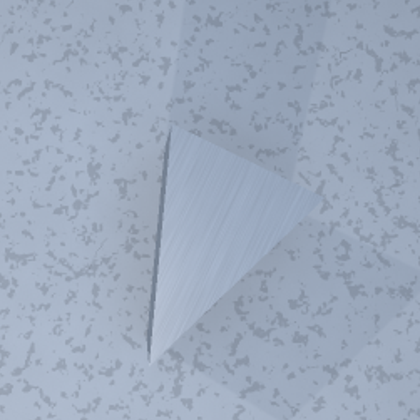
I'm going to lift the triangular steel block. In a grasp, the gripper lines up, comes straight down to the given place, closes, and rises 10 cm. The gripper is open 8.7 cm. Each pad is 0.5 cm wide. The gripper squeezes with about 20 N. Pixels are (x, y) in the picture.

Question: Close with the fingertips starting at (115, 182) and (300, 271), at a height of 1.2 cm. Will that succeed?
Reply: Yes.
